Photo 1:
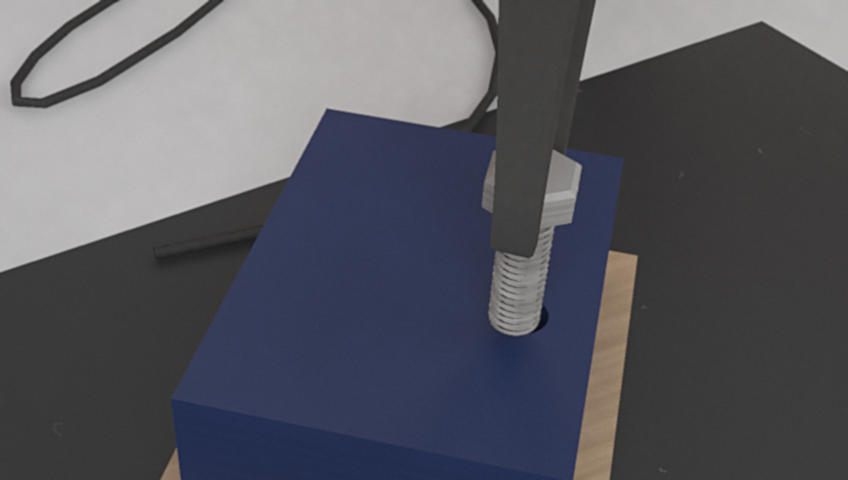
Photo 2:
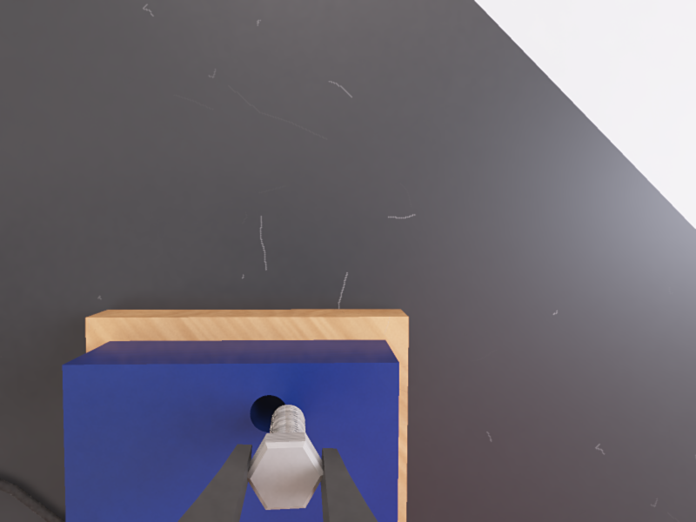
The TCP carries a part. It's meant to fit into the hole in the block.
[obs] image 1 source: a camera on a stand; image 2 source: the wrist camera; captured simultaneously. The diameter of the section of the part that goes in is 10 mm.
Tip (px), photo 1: (513, 318)
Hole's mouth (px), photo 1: (519, 313)
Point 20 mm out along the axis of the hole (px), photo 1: (531, 235)
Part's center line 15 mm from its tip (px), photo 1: (521, 260)
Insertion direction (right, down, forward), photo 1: [-0.05, 0.77, 0.63]
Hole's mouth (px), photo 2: (269, 413)
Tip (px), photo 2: (288, 420)
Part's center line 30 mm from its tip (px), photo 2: (285, 465)
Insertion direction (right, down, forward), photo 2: [-0.05, -0.05, 1.00]
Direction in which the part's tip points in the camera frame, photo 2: [-0.10, -0.05, 0.99]
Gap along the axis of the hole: 4.0 mm
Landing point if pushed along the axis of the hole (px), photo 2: (289, 415)
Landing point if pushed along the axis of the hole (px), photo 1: (511, 333)
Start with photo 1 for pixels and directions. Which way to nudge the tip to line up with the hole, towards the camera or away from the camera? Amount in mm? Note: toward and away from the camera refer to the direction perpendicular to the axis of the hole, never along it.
Away, 6.0 mm
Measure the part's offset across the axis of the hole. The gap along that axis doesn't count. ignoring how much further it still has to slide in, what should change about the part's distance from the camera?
make it farther
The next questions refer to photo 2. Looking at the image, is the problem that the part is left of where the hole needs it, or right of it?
It's right of it.
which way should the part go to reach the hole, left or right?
left
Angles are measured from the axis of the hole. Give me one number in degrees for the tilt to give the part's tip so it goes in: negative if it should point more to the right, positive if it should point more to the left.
-2.6°
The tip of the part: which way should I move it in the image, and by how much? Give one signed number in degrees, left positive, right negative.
-2.6°
